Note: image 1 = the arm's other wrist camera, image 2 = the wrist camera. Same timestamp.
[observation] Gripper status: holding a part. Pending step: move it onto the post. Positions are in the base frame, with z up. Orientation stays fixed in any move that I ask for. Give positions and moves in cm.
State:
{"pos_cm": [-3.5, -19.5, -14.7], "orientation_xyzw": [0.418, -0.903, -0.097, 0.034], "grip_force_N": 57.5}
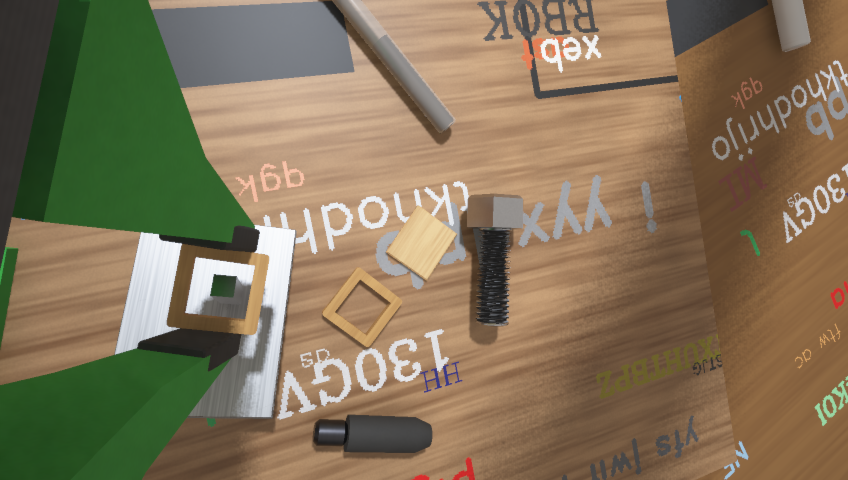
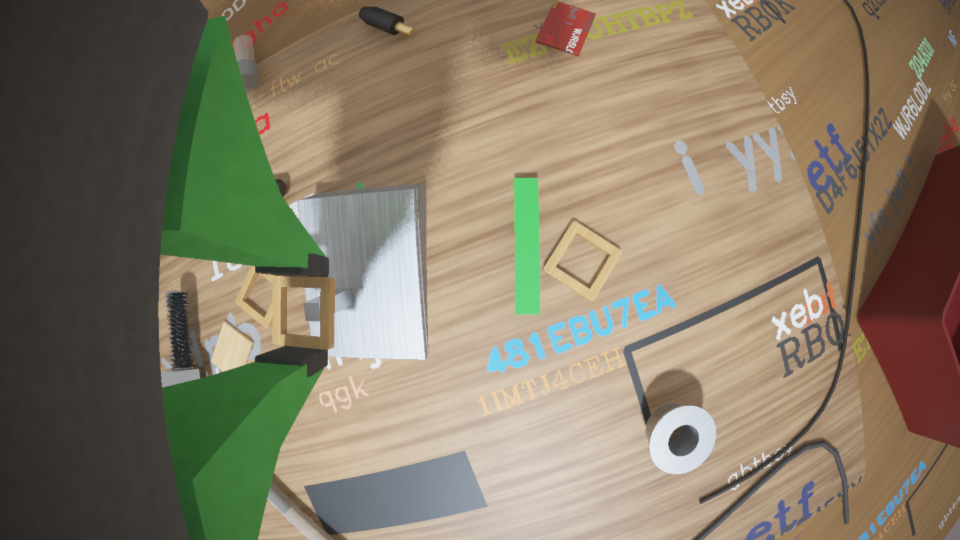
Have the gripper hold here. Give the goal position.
[-3.5, -19.5, -14.7]
